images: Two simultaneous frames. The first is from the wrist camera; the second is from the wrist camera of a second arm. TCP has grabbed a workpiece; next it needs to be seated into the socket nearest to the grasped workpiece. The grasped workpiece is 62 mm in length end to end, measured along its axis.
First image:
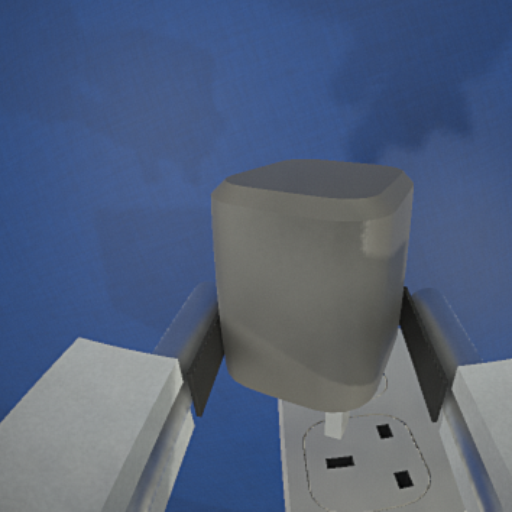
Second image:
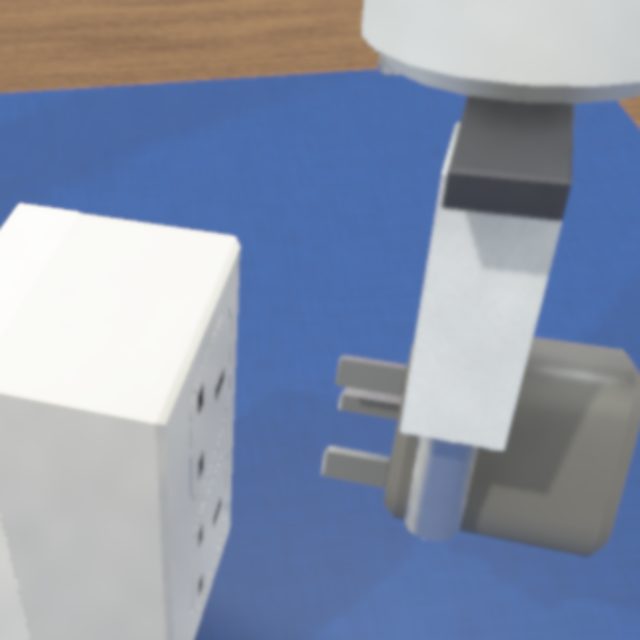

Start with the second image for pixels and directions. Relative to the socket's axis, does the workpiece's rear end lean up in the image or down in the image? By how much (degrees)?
1° up
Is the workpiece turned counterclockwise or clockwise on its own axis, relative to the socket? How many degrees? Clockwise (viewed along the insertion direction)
28° clockwise
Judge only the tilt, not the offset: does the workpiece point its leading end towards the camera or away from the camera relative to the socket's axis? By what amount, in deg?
3° away
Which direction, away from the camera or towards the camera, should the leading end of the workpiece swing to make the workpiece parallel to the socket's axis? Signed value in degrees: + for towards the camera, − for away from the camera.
3
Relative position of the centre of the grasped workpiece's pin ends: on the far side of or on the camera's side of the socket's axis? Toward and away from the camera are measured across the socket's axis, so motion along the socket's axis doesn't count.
far side
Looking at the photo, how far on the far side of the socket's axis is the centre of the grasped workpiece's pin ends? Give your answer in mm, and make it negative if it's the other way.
13
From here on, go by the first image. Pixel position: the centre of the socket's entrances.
[364, 459]
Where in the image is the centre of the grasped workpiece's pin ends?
[317, 393]
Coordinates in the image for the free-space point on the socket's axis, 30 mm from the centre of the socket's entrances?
[368, 394]
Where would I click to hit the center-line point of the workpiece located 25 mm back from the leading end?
[318, 322]
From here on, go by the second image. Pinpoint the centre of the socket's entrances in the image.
[211, 405]
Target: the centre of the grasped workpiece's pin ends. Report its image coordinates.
[337, 405]
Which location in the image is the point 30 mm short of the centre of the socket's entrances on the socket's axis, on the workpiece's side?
[340, 430]
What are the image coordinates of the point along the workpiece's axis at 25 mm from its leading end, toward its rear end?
[444, 424]
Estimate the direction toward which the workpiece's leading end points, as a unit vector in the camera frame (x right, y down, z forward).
[-0.94, -0.18, 0.29]
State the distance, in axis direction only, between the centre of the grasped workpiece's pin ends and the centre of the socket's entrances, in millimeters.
28
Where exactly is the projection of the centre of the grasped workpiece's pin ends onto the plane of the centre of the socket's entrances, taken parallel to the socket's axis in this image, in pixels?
[225, 384]
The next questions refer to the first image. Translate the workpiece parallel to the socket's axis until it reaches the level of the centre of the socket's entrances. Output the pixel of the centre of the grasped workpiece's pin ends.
[319, 452]
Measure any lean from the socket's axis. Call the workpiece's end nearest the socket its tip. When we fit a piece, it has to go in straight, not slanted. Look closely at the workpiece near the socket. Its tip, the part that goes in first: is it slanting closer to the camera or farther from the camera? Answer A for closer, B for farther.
B
